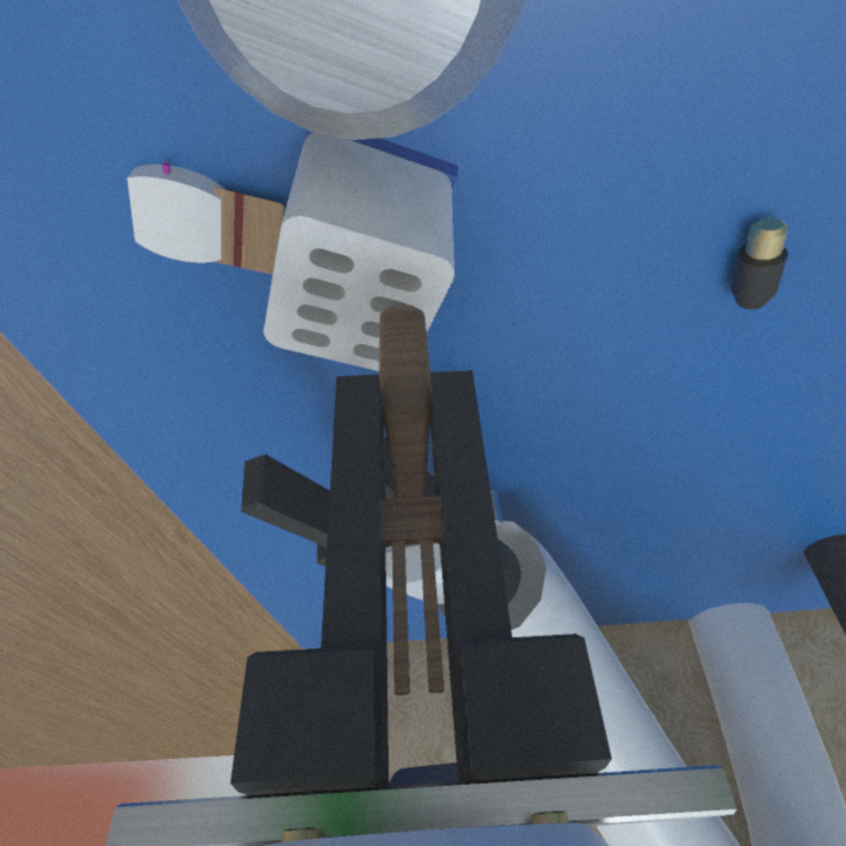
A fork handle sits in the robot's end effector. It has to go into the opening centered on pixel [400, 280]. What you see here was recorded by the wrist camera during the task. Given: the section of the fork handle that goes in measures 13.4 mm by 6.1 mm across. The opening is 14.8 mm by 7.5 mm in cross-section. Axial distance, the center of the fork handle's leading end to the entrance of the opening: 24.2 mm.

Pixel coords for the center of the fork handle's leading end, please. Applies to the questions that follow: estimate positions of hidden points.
(401, 310)

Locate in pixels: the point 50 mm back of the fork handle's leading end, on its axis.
(407, 427)

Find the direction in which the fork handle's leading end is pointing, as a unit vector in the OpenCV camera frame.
[-0.05, -0.70, 0.72]

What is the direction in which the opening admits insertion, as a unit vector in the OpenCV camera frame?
[0.01, -0.81, 0.59]

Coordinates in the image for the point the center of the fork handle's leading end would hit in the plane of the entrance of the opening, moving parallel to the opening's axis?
(404, 258)

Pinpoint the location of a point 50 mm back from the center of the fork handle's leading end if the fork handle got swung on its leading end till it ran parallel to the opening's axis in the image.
(395, 450)

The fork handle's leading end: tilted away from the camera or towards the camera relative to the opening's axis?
away

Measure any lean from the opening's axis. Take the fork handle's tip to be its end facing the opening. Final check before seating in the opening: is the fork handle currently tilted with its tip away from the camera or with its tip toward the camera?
It is tilted with its tip 10° away from the camera.

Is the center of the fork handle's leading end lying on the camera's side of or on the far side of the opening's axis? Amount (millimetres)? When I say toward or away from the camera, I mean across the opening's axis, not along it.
camera's side, 9.1 mm

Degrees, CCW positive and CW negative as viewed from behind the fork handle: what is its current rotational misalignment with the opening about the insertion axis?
20°

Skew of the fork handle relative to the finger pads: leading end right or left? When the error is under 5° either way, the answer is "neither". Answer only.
neither

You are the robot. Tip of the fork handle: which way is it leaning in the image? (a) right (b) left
b

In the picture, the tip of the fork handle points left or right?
left
